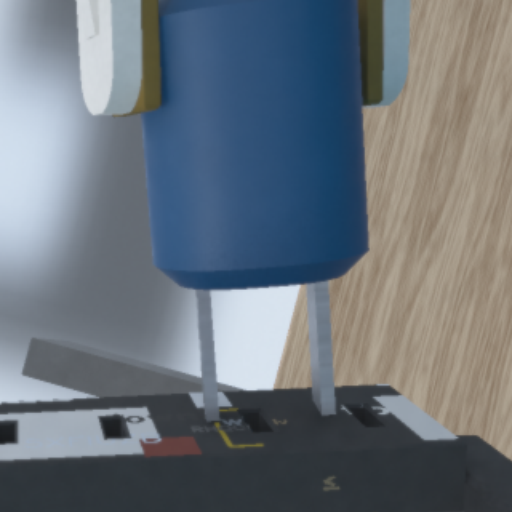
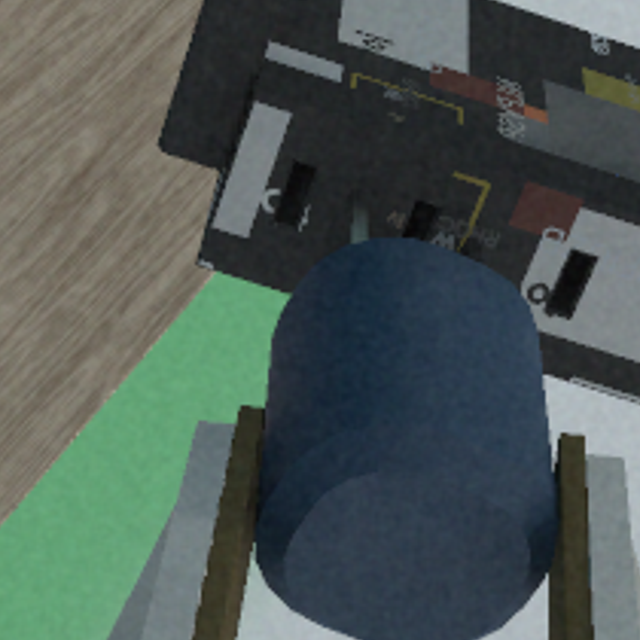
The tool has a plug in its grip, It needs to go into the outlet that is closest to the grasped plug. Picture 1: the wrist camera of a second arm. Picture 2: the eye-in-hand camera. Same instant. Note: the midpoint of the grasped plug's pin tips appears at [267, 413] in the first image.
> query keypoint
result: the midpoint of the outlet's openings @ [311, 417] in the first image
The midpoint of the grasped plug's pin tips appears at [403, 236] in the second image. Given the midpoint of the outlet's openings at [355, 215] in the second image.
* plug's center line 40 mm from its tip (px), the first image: [244, 61]
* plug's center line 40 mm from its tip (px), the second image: [406, 502]
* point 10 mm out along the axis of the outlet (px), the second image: [350, 264]
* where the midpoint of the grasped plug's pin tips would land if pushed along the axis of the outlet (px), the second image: [403, 232]
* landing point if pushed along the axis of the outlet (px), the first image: [267, 418]
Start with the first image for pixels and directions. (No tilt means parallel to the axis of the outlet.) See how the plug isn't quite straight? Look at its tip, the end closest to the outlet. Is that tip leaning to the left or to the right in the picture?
Right
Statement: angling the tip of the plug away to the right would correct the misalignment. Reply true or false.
false
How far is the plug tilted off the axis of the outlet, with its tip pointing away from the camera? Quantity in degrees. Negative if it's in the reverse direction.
-2
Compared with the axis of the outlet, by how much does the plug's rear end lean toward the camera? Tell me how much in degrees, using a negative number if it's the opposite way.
-2
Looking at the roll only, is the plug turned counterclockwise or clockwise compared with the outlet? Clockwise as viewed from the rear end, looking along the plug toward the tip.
clockwise
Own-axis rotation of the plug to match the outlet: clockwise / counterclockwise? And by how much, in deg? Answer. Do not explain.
counterclockwise, 9 degrees
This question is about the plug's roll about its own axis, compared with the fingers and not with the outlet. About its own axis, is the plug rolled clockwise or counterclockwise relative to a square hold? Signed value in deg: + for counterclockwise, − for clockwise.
-24
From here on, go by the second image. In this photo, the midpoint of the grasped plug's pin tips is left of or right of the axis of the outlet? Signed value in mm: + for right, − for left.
4.9
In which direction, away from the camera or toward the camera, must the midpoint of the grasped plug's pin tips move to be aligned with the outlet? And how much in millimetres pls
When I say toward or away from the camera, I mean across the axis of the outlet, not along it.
toward, 1.5 mm
